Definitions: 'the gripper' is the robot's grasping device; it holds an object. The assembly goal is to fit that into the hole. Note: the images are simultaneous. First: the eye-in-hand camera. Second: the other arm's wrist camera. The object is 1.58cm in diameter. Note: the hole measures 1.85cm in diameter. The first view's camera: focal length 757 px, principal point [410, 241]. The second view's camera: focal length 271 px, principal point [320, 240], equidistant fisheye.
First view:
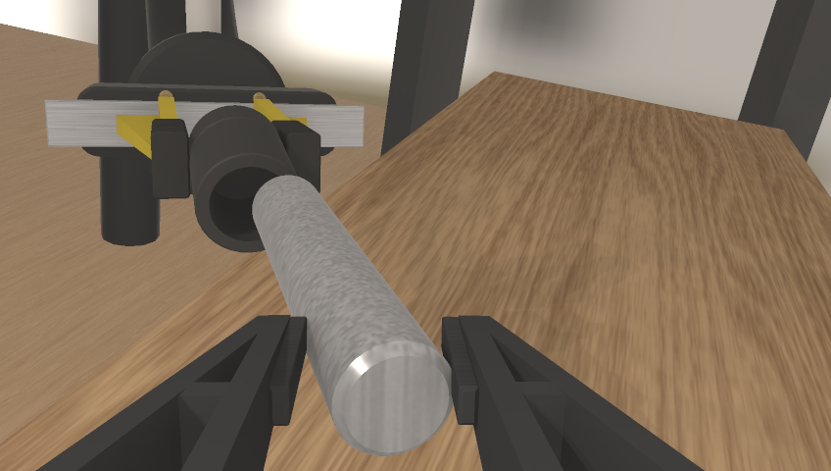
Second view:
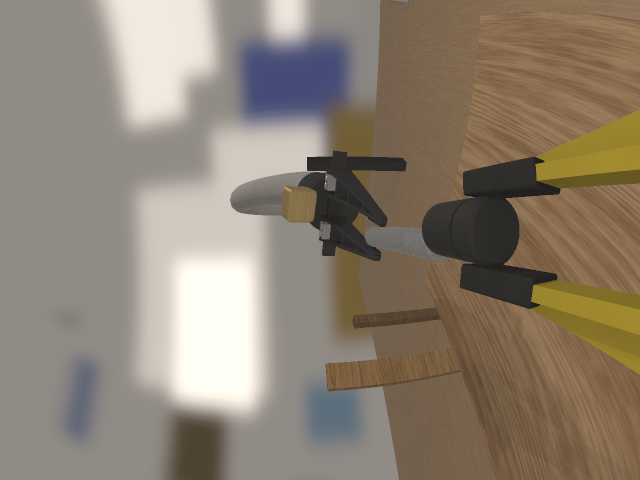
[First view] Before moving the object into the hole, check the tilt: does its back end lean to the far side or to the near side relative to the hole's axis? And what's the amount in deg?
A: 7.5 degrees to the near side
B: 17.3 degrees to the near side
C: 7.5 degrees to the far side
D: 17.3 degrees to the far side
A

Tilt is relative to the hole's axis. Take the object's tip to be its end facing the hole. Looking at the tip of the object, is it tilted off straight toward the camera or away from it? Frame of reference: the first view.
Away

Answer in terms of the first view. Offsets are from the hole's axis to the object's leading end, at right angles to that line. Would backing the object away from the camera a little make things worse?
Yes

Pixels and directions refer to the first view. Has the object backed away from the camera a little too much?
Yes

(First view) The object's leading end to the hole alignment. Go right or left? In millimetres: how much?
Left, 7 mm

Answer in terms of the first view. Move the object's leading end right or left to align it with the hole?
Left
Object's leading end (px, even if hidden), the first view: [286, 207]
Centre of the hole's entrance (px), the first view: [250, 204]
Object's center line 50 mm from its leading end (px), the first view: [330, 286]
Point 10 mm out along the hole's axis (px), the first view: [255, 222]
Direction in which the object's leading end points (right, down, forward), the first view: [-0.30, -0.31, 0.90]
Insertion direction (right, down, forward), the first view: [-0.29, -0.43, 0.85]
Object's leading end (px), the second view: [441, 245]
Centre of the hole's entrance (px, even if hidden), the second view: [444, 229]
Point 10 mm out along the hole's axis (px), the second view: [435, 228]
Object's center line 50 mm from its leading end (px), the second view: [396, 239]
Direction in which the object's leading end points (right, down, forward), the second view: [0.17, 0.06, -0.98]
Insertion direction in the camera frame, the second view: [0.04, 0.05, -1.00]
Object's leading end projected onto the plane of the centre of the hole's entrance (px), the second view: [443, 245]
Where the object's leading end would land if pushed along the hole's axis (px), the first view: [284, 202]
